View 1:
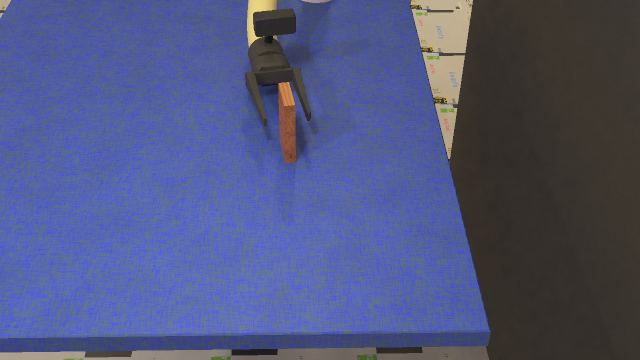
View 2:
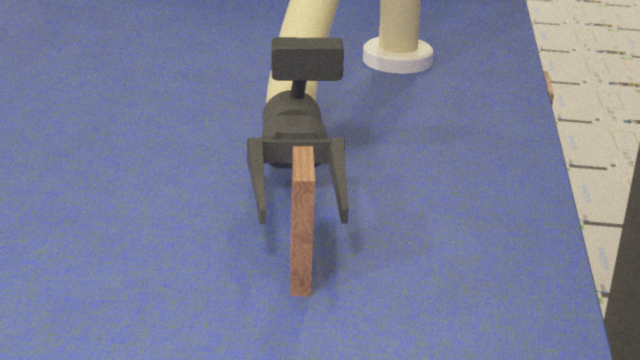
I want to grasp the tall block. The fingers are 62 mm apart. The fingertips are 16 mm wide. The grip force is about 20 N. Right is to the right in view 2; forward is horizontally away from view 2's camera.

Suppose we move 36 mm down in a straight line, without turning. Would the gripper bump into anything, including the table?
Yes.
